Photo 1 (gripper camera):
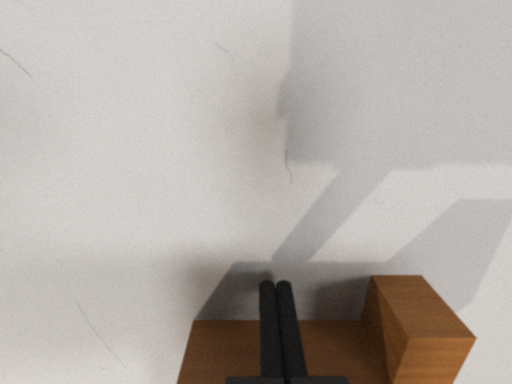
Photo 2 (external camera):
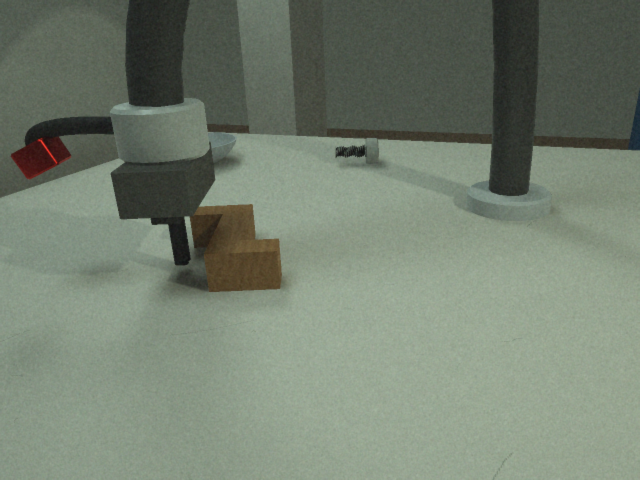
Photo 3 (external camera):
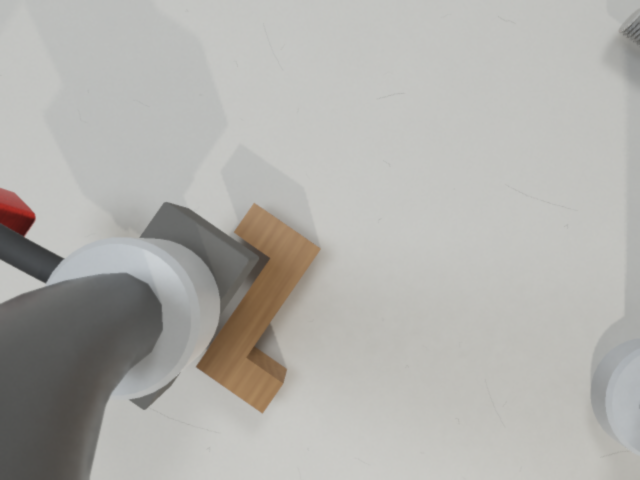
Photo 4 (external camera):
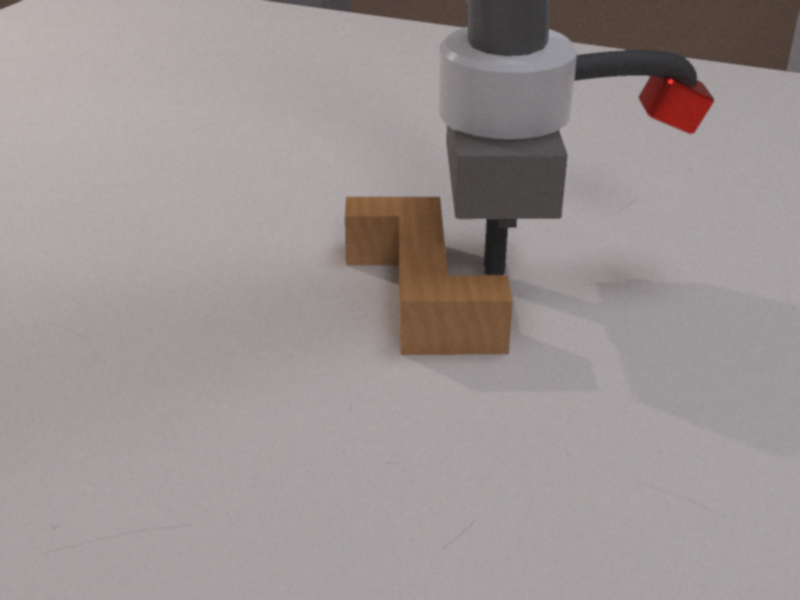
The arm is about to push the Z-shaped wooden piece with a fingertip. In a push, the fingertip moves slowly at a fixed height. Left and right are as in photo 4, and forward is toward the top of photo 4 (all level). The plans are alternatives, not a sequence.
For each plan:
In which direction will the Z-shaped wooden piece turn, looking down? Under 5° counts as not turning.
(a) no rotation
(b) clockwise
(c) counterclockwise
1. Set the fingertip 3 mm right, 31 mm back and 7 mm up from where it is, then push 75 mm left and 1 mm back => b
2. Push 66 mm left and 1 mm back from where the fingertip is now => c
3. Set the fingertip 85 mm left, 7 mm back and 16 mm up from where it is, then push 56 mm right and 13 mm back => a
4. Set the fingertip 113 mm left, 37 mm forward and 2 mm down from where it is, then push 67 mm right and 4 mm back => b
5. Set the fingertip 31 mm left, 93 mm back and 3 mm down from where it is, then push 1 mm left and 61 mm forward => c
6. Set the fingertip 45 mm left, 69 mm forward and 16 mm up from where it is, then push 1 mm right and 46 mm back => a
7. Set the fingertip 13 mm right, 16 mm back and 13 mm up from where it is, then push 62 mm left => a
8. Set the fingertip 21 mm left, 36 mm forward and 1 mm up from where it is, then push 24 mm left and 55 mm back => c
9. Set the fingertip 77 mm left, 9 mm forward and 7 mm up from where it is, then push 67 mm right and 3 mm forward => b
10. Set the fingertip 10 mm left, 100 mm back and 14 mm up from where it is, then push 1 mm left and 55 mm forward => c
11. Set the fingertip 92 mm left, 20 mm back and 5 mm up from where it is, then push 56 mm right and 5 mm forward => a
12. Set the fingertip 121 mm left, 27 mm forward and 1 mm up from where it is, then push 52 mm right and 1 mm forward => b
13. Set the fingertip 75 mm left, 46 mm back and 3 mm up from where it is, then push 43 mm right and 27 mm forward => c
